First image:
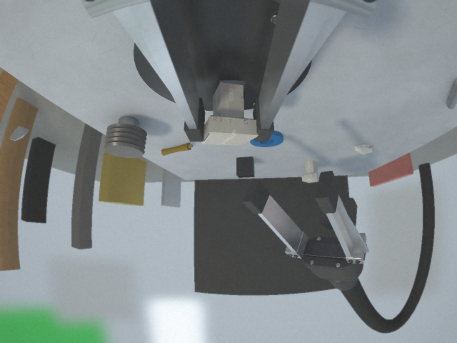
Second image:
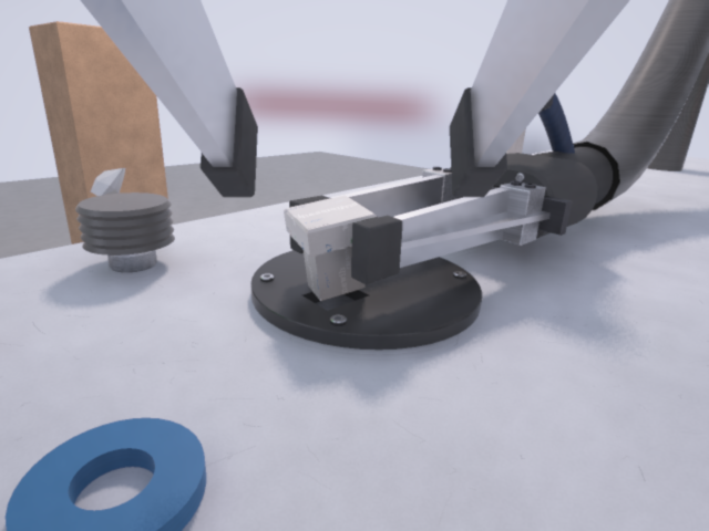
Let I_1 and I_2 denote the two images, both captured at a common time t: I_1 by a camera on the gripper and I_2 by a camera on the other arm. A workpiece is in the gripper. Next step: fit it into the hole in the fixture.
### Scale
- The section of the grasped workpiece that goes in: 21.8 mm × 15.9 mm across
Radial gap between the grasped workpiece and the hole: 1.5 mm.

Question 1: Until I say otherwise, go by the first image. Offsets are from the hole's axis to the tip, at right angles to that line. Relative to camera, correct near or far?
Far

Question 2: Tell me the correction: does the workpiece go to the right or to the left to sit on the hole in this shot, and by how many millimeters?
To the right, 3.7 millimeters

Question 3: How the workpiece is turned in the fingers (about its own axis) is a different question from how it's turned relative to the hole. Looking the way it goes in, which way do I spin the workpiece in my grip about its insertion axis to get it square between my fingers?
Counterclockwise

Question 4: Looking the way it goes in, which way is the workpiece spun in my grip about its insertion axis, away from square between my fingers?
Clockwise

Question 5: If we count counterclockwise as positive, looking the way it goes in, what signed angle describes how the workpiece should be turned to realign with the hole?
16°

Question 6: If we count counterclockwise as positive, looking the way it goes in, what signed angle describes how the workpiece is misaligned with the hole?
-16°

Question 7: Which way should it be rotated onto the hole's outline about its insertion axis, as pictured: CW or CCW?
CCW

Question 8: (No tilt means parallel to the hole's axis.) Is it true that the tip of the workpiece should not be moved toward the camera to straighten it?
Yes

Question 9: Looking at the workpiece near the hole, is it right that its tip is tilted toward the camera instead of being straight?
Yes

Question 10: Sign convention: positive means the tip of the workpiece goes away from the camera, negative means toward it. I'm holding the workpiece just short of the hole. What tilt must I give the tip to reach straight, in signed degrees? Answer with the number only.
9
